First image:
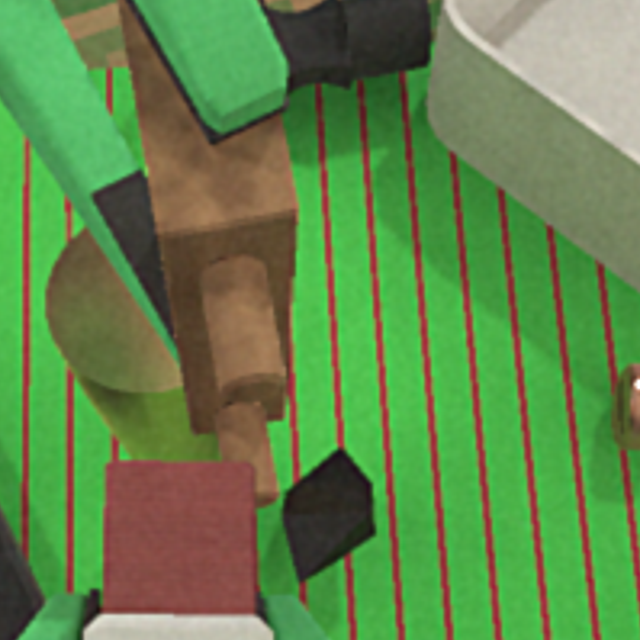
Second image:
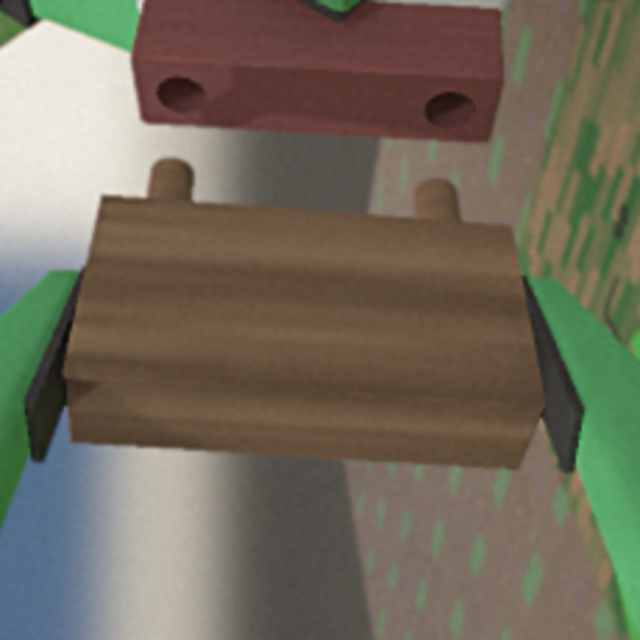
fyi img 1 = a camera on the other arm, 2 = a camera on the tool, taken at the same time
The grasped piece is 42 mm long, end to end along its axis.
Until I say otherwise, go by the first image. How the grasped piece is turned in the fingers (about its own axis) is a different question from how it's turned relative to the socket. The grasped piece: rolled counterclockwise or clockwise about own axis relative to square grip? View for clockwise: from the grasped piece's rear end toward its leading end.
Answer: Clockwise
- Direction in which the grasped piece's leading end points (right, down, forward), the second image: [0.00, -0.73, 0.69]
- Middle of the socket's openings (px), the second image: (315, 103)
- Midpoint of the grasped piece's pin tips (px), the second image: (304, 182)
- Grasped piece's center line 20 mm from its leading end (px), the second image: (304, 285)
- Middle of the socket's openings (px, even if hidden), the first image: (176, 522)
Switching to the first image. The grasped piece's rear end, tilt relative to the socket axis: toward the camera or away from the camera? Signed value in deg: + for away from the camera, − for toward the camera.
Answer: 3
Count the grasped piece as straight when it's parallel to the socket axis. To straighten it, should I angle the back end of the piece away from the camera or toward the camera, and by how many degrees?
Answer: Toward the camera, 3 degrees
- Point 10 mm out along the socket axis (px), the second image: (310, 158)
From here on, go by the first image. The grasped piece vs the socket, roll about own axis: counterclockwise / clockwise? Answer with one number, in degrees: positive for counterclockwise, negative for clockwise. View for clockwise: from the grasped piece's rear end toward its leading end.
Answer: -5
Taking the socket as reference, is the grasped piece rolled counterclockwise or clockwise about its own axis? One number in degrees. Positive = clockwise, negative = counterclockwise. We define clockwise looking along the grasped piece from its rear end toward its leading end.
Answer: 5
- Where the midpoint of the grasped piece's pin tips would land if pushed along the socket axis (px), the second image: (308, 144)
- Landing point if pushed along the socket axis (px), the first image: (254, 522)
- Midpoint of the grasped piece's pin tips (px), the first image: (254, 456)
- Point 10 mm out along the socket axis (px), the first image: (177, 430)
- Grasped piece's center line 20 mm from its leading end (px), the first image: (223, 282)
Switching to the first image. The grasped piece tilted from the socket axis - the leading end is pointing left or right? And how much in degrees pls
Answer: 10° right
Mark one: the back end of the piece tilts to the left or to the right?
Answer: left
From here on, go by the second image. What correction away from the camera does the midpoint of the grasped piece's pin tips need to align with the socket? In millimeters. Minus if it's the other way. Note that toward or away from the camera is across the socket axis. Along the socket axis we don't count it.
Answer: -8.2
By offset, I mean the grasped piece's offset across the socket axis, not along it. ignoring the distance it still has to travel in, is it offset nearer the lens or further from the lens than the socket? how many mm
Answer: further from the lens, 8.2 mm
